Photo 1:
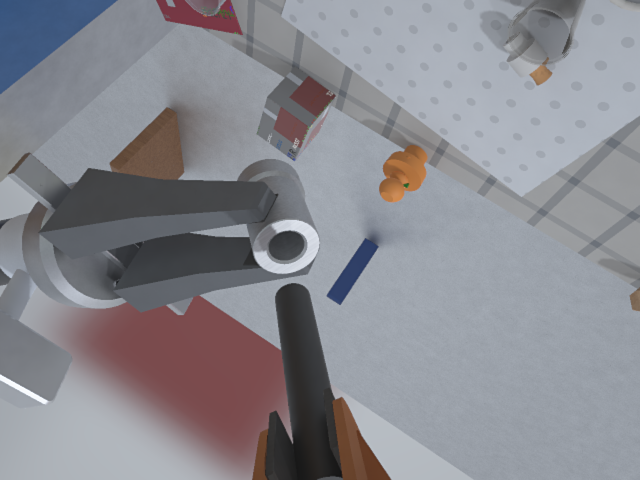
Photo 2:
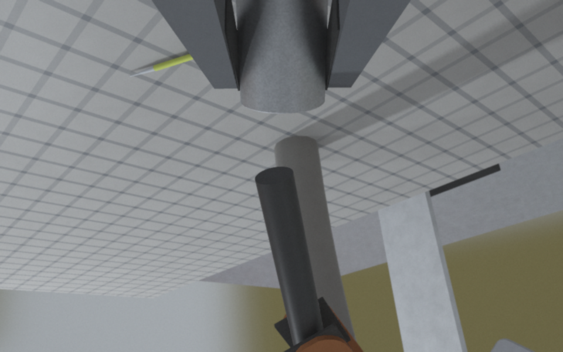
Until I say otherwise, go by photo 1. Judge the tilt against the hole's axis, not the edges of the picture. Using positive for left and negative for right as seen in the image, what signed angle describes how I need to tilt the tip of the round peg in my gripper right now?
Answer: 3°
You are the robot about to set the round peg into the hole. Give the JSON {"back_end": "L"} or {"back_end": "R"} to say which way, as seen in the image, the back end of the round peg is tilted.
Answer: {"back_end": "L"}
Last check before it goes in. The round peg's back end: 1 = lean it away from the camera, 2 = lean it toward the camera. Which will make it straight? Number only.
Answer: 1
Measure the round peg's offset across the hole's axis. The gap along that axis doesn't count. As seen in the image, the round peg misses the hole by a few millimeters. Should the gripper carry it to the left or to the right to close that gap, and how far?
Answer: To the right, 3.5 mm
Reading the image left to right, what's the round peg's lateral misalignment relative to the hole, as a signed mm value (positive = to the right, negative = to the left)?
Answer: -3.5 mm
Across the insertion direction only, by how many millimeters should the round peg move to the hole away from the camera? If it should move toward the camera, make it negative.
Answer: -4.4 mm
